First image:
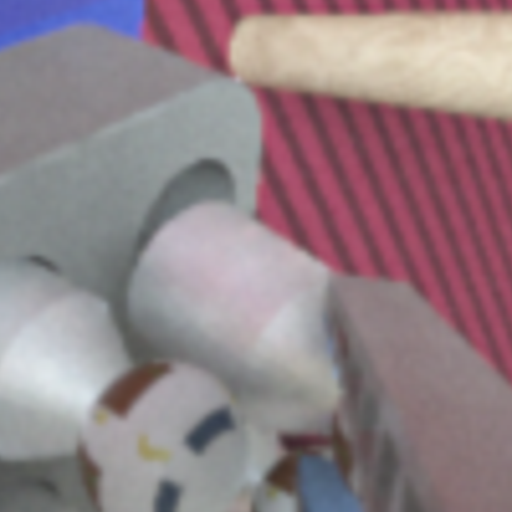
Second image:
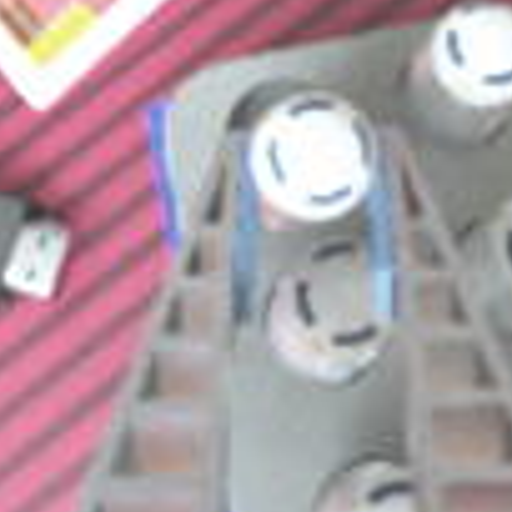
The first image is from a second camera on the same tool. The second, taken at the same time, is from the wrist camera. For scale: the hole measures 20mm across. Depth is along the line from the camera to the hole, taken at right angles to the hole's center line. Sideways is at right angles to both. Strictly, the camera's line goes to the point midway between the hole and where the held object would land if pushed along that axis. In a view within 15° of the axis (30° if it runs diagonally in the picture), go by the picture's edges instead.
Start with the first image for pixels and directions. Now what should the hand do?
Tilt the gripped figure's back end 6° up in the image and 7° away from the camera, pivoting on its leading end. Shift the gripped figure 0.40 cm up in the image and 0.73 cm away from the camera. Then slide it straight in.

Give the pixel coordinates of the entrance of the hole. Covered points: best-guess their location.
(186, 232)

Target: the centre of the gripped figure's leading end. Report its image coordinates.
(188, 270)

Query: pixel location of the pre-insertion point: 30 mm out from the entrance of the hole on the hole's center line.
(387, 334)

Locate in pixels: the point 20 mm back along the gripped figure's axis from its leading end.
(307, 358)

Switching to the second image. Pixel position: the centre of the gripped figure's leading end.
(287, 173)

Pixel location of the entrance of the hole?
(283, 134)

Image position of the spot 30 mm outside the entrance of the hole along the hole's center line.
(295, 80)

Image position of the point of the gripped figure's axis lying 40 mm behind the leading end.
(319, 152)

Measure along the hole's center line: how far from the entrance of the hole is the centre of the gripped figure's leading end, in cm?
0.72 cm

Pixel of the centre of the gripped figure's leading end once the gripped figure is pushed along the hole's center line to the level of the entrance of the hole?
(285, 183)

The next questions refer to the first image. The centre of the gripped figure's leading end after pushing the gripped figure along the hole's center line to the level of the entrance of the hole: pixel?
(143, 247)

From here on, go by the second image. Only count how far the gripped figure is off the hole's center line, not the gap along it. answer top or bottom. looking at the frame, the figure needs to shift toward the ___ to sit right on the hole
top

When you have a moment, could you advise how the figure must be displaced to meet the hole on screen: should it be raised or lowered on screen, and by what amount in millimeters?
Raised, 8.3 mm
